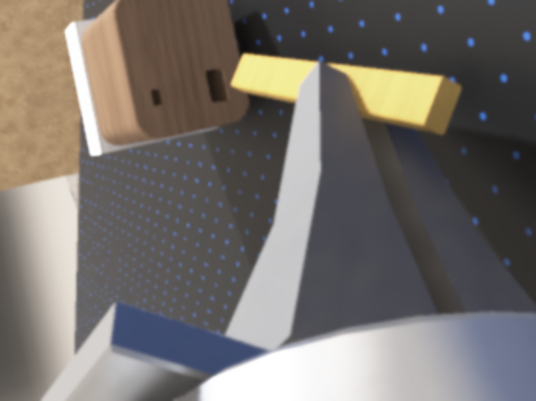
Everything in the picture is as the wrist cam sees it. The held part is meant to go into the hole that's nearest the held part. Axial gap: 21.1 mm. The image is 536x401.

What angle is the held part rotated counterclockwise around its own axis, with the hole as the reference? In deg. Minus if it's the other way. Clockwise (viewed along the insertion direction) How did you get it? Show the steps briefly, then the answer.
Across its leading end, its midline runs from [238, 89] to [251, 57]
Matched to the hole, that would run from [247, 90] to [242, 55]
So it's rolled about 33° clockwise
Answer: -33
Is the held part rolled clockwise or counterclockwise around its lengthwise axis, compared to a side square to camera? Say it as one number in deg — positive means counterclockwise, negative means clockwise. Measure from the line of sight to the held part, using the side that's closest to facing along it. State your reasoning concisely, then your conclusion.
Across its leading end, its midline runs from [238, 89] to [251, 57]
Square to the camera, that would run from [242, 90] to [247, 55]
So it's rolled about 14° clockwise
Answer: -14
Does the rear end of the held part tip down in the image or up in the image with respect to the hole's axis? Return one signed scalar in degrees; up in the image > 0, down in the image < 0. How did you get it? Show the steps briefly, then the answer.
Leading end at [244, 73]
50 mm back along its center line: [349, 90]
If it were straight, that would be at [339, 42]
The difference has a component of 49.3 px down in the image
At about 4.85 px/mm, that's 49.3 / 4.85 = 10.2 mm
Its rear end leans asin(10.2 / 50) = 12° that way, so its leading end points up in the image
Answer: -12
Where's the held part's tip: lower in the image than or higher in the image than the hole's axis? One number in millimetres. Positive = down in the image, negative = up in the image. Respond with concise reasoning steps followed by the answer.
Leading end at [244, 73], hole at [217, 85]
Gap along the axis ≈ 21.1 mm
Pushed straight in, it lands at [216, 82]
Its miss has a component of 3.1 px up in the image
Scale that way ≈ 3.43 px/mm
Offset = 3.1 / 3.43 = 0.9 mm
Answer: -0.9
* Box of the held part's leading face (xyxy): [230, 53, 258, 92]
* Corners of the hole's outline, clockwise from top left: [206, 70], [222, 67], [228, 99], [212, 102]
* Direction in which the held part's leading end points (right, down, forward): [-0.41, -0.08, 0.91]
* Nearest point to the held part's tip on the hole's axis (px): [245, 76]
